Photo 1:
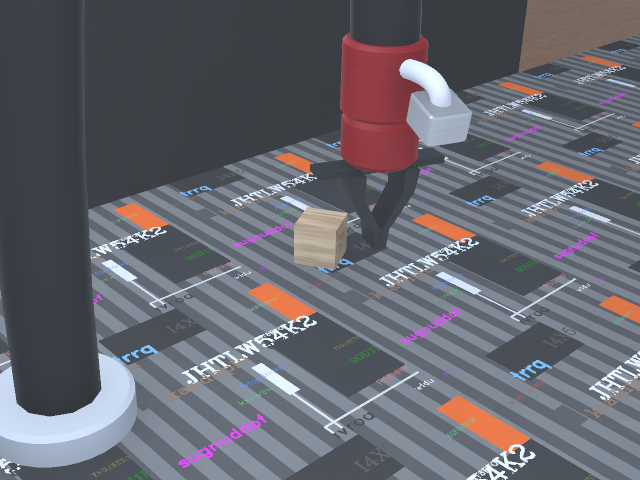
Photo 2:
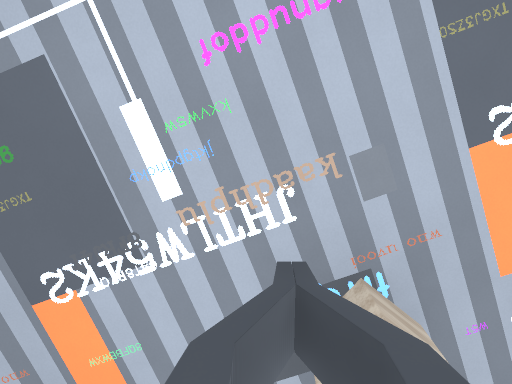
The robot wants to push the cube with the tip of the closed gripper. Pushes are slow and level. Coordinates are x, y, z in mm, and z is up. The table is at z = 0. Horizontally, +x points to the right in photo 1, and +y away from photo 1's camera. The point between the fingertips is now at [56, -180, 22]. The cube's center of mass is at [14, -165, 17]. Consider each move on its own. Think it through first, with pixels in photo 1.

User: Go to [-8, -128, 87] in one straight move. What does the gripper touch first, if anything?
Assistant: Path of the gripper's tip: [373, 242] to [295, 139]
Height above the table: 22 mm to 87 mm
Nothing is in the way.
Answer: Nothing

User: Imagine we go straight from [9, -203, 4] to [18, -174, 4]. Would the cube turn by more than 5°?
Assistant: Center of mass: [320, 237]
Path: [313, 275] to [325, 257]
Looking along the push, its line passes 6 mm right of the center of mass.
Pushing on the right turns it counterclockwise.
Answer: Yes

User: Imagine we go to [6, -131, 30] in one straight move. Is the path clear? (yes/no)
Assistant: Path of the gripper's tip: [373, 242] to [311, 204]
Height above the table: 22 mm to 30 mm
After 16 mm, a finger hits the cube at [344, 216].
Answer: no

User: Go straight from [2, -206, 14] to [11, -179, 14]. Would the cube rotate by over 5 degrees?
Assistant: Center of mass: [320, 237]
Path: [305, 266] to [316, 249]
The line of the push goes through the center of mass.
That leaves almost no lever to turn it.
Answer: No.

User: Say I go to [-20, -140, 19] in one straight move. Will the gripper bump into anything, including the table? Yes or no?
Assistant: Path of the gripper's tip: [373, 242] to [279, 220]
Height above the table: 22 mm to 19 mm
After 13 mm, a finger hits the cube at [343, 219].
Answer: Yes
